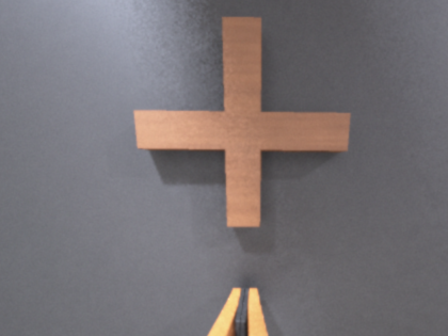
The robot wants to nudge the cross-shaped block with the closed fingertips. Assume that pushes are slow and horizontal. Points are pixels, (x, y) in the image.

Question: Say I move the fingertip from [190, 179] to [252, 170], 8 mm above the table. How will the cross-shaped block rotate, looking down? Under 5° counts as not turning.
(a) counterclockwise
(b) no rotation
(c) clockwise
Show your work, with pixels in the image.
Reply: In the image, it goes mostly right.
The center of mass is at [243, 132].
The push's line passes below the center of mass.
Pushing right, below the center of mass, turns it counterclockwise.
Answer: a
